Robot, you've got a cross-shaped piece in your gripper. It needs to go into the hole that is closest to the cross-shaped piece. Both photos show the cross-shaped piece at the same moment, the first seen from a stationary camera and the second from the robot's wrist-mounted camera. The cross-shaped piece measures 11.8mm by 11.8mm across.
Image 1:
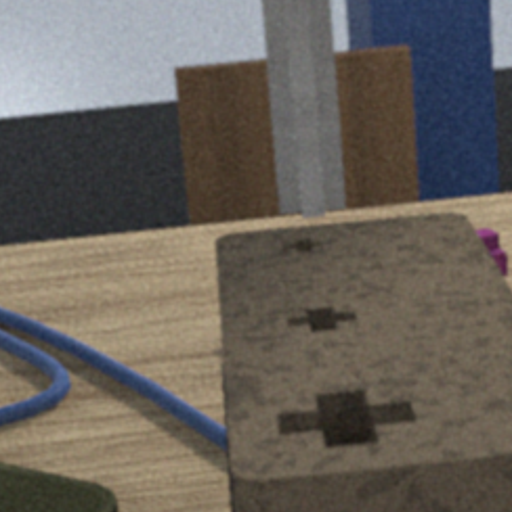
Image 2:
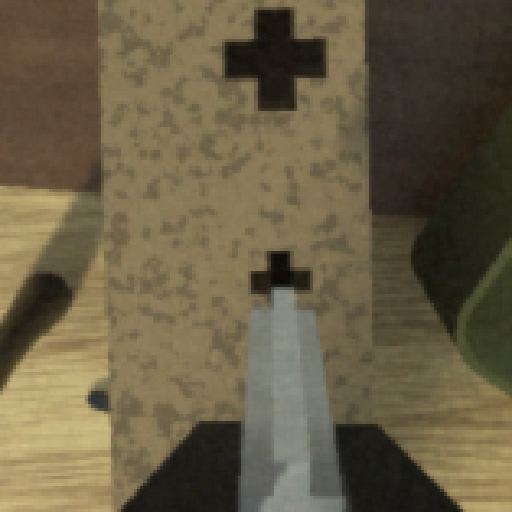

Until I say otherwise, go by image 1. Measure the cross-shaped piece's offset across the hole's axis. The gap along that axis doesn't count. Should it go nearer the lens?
Yes
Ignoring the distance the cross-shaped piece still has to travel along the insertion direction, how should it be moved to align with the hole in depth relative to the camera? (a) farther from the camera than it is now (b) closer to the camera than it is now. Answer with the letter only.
b
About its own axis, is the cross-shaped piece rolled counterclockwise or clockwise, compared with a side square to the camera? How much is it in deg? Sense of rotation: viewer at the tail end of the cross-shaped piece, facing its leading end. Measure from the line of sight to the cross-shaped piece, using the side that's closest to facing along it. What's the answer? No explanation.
Counterclockwise, 1 degree
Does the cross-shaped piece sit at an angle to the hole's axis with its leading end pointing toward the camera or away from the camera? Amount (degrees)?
0 degrees
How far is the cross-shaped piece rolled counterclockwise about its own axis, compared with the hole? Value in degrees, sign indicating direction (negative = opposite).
-2
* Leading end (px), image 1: (312, 208)
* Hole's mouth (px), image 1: (321, 318)
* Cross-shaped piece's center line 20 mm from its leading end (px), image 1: (303, 99)
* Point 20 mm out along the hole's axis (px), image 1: (313, 214)
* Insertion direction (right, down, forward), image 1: [0.08, 0.94, 0.32]
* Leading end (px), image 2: (282, 319)
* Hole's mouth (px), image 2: (281, 281)
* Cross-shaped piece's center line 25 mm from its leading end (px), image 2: (284, 366)
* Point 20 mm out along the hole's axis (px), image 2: (282, 309)
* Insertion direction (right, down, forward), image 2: [0.02, -0.03, 1.00]
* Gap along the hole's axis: 20.7 mm
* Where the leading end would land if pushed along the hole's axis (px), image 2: (280, 289)
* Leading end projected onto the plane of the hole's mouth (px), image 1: (321, 315)
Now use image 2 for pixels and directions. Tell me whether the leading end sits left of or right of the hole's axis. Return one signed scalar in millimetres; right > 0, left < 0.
0.0
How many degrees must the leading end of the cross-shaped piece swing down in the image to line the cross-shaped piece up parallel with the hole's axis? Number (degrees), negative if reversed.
0
